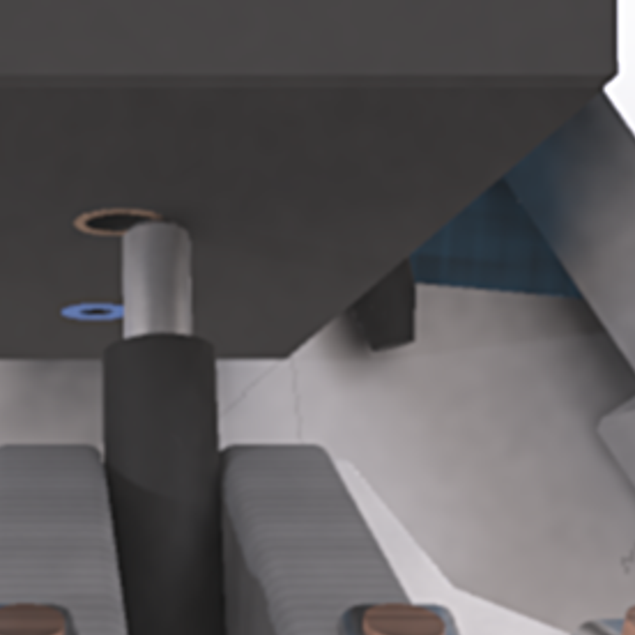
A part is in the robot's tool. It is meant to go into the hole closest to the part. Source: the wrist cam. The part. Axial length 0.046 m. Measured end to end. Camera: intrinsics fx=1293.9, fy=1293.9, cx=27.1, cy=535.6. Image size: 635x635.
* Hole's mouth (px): (119, 222)
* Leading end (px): (155, 229)
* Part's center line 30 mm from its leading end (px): (164, 584)
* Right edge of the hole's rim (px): (155, 221)
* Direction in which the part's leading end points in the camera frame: [0.00, -0.97, 0.23]

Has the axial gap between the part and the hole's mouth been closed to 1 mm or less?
Yes
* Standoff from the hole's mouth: 1 mm
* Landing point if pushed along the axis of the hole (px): (155, 223)

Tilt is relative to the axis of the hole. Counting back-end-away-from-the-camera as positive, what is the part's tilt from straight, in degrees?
-11 degrees
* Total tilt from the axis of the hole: 11 degrees
